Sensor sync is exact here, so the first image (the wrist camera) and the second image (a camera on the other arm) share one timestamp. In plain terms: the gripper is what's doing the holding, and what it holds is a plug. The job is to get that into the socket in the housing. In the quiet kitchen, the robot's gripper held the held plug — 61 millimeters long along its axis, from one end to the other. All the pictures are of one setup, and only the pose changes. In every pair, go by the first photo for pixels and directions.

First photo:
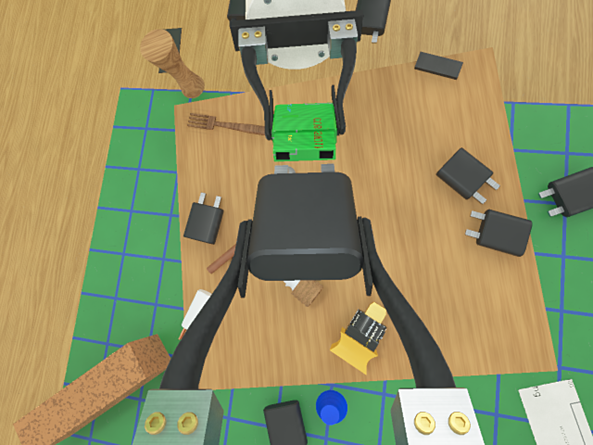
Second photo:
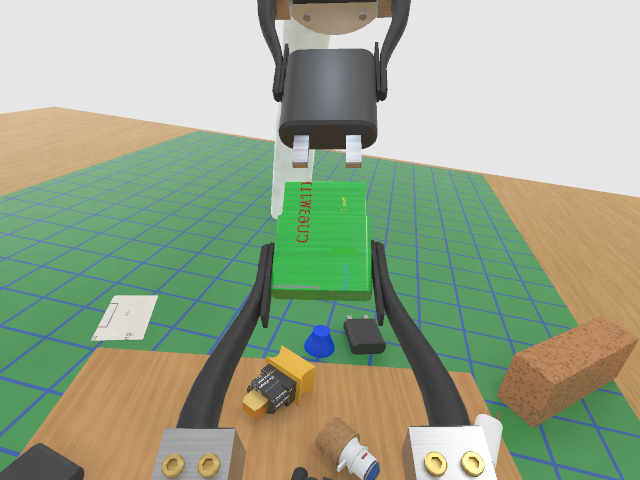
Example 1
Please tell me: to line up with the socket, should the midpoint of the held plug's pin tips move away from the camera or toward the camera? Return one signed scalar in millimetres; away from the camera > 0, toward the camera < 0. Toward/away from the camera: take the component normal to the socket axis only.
0

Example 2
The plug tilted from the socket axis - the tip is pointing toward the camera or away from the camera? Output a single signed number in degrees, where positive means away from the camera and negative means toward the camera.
0

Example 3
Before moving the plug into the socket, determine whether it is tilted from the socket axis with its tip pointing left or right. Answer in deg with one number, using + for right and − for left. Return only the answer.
0

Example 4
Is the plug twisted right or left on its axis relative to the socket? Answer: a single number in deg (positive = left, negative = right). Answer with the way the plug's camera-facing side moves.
0
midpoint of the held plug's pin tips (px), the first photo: [304, 167]
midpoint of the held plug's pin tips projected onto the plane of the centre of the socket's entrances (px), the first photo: [304, 155]
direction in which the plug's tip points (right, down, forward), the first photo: [0.01, -0.70, 0.71]

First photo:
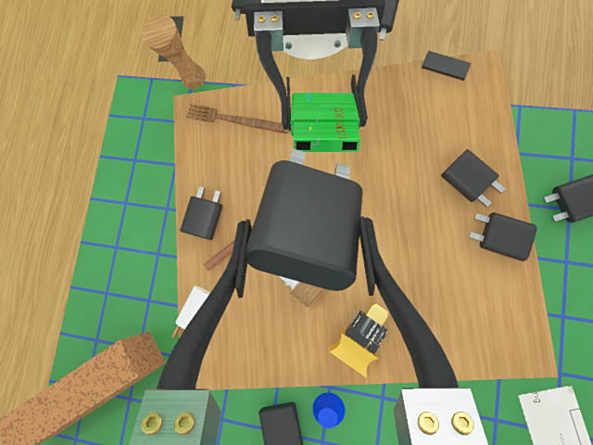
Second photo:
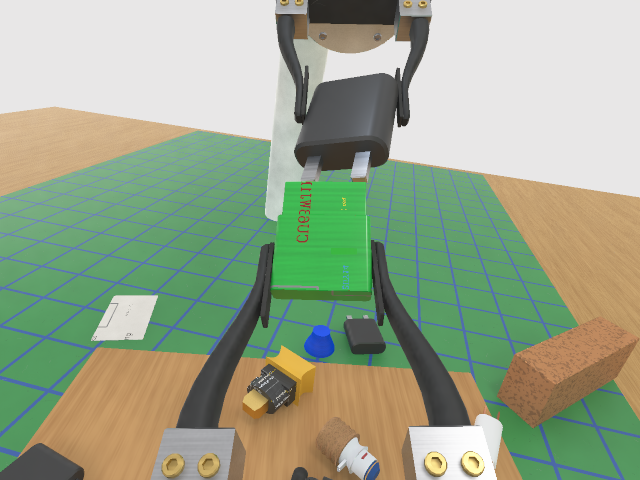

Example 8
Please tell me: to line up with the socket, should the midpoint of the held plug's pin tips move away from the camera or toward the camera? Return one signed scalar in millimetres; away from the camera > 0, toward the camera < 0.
-4

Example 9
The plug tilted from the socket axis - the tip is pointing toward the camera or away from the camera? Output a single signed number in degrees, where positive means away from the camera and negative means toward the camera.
-6

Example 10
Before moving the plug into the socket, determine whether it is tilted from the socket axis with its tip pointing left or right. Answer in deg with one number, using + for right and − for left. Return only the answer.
10

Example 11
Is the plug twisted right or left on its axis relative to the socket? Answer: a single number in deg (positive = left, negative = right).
-15
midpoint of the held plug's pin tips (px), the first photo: [320, 159]
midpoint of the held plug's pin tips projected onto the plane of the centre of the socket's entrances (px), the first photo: [320, 153]
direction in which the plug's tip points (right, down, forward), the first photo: [0.17, -0.78, 0.61]

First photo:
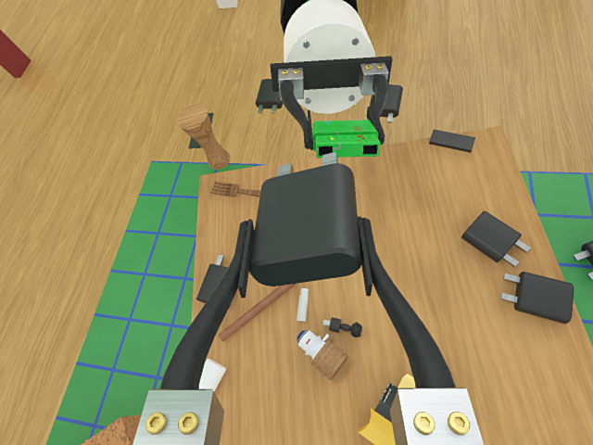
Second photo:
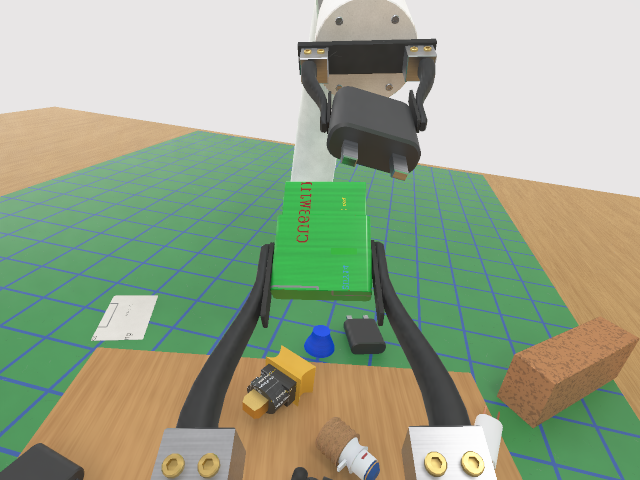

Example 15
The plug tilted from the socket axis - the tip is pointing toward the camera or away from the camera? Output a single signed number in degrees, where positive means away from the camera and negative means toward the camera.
-22

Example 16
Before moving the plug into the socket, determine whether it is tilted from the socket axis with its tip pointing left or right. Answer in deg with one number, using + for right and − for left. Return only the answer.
4

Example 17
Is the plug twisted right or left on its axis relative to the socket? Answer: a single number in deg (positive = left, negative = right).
16
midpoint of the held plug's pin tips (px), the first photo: [308, 161]
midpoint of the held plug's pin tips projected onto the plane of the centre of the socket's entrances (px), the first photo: [308, 155]
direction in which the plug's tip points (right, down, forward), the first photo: [0.05, -0.76, 0.64]

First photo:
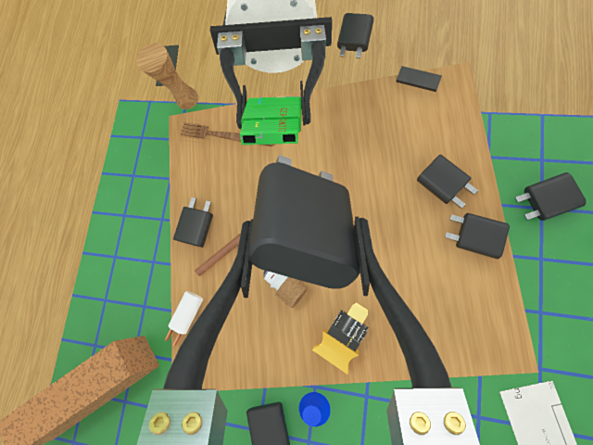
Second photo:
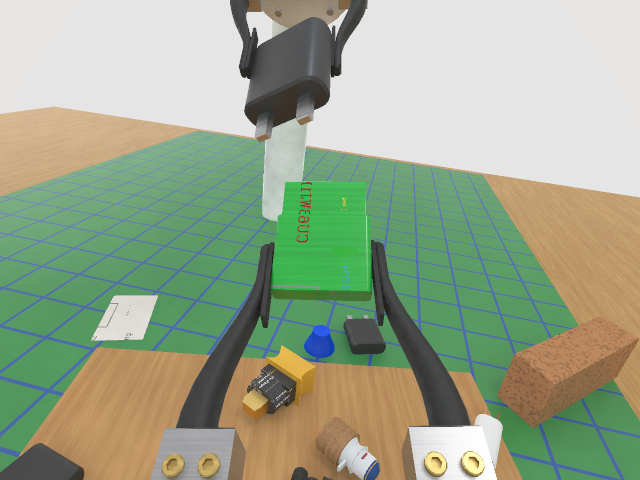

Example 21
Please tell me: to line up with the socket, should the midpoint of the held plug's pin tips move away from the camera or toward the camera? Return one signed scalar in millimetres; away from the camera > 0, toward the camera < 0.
3

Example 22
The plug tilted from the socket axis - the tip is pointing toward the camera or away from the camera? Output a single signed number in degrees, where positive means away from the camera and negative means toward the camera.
-4

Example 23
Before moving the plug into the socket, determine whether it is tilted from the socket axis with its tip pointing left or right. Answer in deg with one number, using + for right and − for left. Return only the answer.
-1

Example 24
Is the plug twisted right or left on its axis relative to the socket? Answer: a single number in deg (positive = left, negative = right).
-27
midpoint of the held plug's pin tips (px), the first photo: [304, 167]
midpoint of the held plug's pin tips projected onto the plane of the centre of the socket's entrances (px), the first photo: [305, 137]
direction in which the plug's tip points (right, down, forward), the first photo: [0.01, -0.70, 0.71]

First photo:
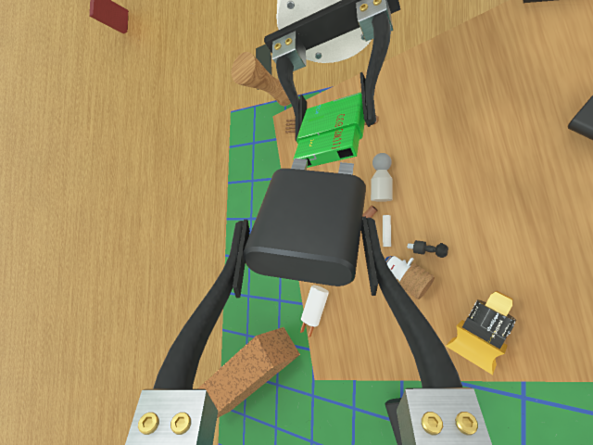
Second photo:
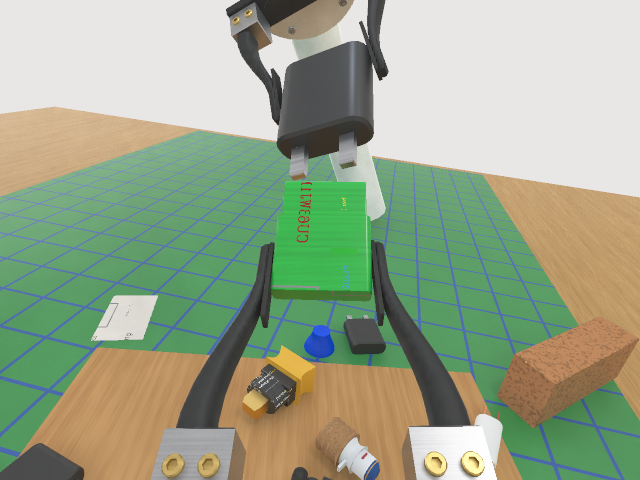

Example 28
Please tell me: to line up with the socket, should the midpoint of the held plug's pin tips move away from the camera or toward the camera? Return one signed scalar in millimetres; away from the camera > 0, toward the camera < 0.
2

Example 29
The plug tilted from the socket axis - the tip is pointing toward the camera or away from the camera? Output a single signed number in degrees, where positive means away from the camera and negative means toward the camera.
0

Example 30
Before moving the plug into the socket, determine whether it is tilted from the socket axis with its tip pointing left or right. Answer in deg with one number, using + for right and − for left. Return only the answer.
0

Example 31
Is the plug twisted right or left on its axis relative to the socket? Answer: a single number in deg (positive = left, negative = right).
-22
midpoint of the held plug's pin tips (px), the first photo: [323, 163]
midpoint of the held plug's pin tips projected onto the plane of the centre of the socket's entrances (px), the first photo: [325, 155]
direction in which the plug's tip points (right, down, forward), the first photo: [0.21, -0.74, 0.64]
